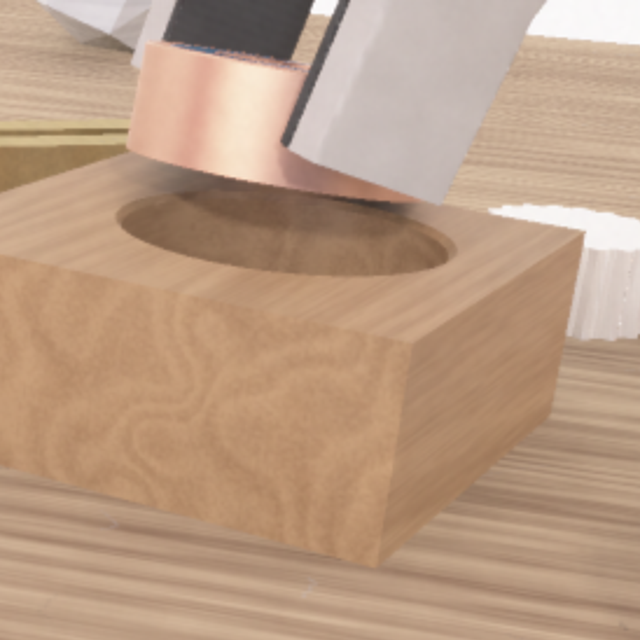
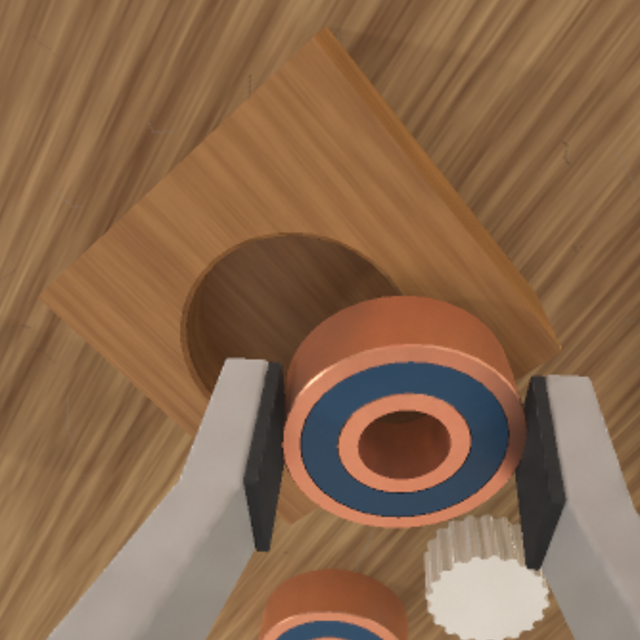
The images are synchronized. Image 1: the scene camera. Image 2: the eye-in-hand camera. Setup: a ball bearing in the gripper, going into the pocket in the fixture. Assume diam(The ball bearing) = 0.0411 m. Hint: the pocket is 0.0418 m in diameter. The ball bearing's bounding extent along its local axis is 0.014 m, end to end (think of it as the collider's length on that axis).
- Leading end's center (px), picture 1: (273, 172)
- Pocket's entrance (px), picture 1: (284, 230)
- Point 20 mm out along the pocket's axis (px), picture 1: (305, 72)
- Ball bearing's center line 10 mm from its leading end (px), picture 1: (289, 98)
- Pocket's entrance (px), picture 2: (297, 345)
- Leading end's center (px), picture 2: (397, 391)
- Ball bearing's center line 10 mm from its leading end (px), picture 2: (402, 428)
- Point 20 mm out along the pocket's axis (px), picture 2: (282, 404)
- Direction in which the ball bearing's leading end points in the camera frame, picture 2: [-0.02, -0.57, 0.82]
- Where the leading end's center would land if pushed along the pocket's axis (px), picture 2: (397, 382)
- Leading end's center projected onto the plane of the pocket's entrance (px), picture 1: (270, 195)

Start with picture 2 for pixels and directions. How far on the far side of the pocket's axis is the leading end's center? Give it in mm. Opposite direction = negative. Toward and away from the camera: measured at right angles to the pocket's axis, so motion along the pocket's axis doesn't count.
5.6

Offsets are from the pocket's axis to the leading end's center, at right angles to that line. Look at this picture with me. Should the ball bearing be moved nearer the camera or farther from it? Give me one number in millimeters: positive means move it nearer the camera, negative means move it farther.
+5.6 mm

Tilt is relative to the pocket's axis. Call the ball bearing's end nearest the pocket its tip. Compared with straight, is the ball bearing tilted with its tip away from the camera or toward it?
It's tilted with its tip toward the camera.

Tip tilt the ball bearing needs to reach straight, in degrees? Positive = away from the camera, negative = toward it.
+7°

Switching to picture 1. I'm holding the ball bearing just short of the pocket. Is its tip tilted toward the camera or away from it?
Toward the camera.

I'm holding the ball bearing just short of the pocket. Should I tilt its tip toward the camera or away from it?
Away from the camera.
